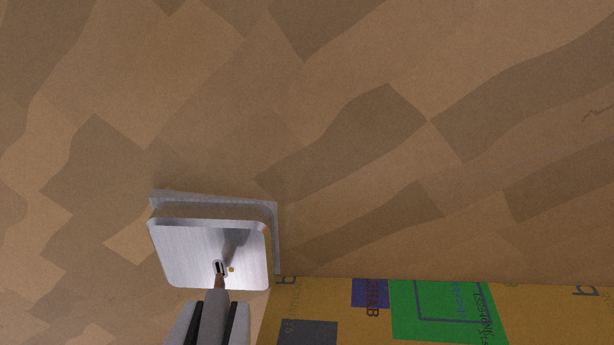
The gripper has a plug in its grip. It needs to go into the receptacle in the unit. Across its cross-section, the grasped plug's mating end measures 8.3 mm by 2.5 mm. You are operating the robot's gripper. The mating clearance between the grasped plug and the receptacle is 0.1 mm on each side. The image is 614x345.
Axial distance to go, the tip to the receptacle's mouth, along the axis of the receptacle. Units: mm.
3.6 mm
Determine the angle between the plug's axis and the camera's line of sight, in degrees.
54°
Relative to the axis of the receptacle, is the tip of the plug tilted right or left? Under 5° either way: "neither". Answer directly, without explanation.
left
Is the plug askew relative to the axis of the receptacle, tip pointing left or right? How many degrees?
left, 7°
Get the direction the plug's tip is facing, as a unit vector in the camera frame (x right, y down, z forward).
[-0.10, -0.58, 0.81]
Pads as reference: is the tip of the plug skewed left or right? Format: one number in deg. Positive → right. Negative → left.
-7
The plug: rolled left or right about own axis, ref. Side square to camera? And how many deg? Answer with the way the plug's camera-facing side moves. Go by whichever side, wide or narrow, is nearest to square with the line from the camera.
left, 13°
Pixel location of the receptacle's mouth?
(220,269)
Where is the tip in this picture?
(220,279)
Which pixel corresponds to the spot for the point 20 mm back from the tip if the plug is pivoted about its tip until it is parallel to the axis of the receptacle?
(204,333)
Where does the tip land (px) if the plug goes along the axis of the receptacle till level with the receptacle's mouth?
(223,271)
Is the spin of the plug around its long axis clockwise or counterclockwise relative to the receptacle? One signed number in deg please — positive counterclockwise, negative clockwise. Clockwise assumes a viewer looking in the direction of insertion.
+1
